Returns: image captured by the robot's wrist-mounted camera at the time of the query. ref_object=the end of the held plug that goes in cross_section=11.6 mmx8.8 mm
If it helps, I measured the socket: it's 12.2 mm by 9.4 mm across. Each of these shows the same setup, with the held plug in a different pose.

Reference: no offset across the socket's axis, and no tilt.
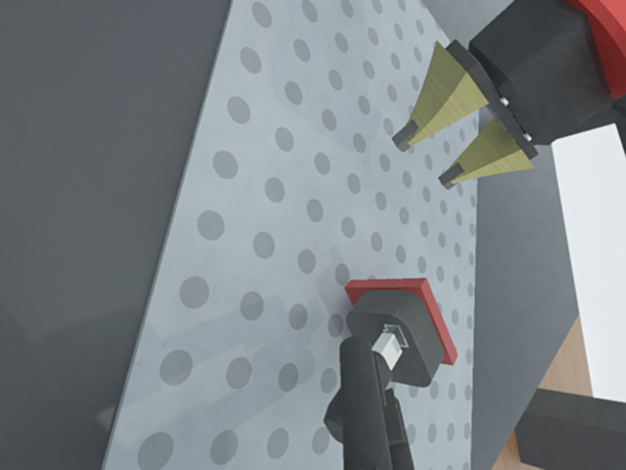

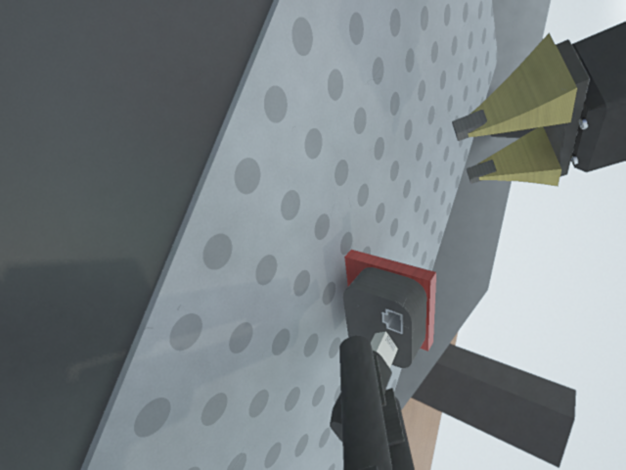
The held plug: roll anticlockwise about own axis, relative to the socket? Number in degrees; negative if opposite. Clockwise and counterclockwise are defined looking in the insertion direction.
31
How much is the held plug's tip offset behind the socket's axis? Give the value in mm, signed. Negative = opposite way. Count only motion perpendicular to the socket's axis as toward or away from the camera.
5.1
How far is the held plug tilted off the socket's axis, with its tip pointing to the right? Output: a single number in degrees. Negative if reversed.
-6
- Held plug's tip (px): [386, 340]

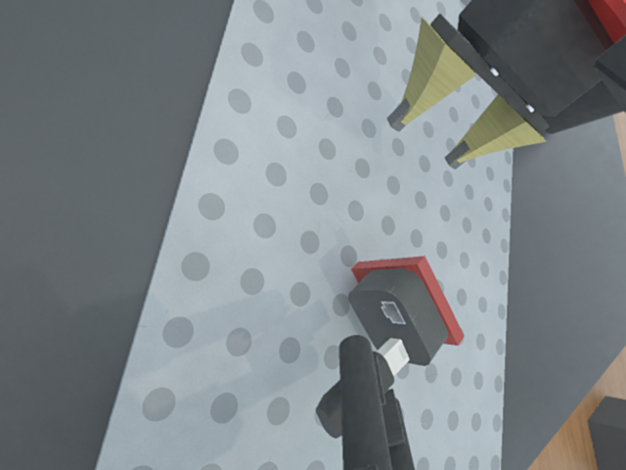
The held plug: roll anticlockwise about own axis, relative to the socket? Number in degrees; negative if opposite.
1
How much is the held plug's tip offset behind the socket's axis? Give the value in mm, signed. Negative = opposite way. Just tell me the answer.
4.3
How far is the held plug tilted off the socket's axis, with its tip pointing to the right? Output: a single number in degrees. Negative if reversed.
6
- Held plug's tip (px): [400, 348]

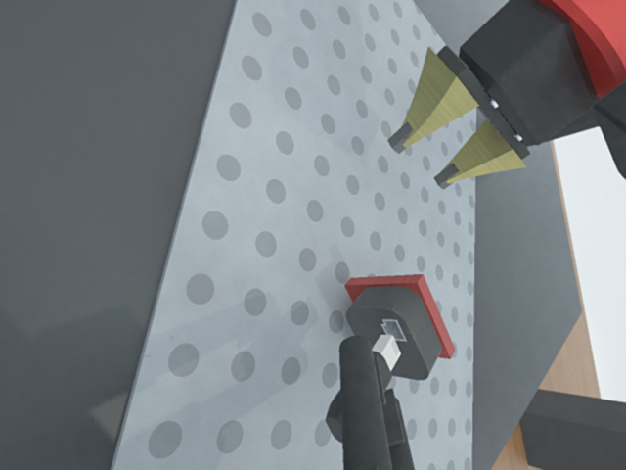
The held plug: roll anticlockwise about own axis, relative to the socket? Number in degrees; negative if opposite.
-1
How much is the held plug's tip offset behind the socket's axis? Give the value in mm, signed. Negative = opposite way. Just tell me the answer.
-2.2
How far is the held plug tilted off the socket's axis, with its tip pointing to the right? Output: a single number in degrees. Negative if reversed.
0
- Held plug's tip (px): [391, 343]

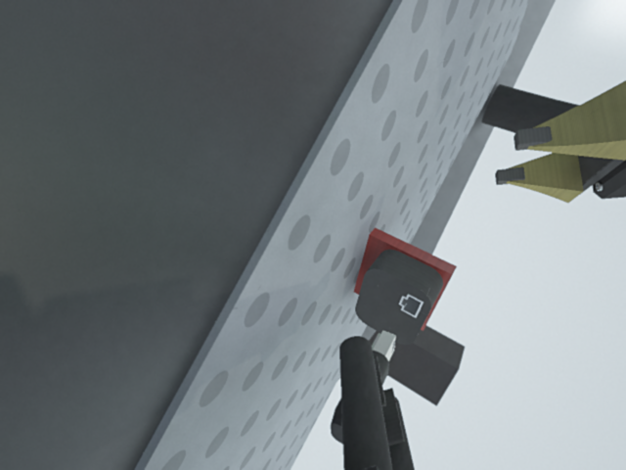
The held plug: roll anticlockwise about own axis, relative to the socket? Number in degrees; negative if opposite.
11
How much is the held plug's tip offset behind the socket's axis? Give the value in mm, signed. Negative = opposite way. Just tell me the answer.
1.0
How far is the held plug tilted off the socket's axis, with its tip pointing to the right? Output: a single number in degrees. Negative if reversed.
-3
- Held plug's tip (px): [388, 339]
